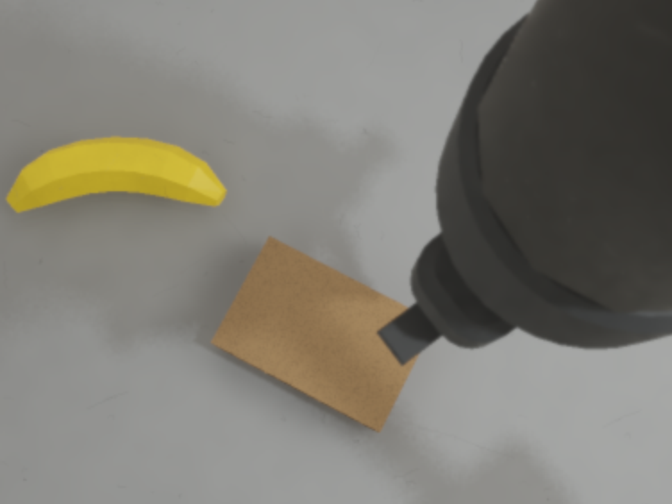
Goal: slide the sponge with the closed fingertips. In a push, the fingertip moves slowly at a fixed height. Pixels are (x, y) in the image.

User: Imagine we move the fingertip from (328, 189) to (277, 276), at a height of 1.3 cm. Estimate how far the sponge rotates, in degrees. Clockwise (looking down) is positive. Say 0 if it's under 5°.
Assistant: -18
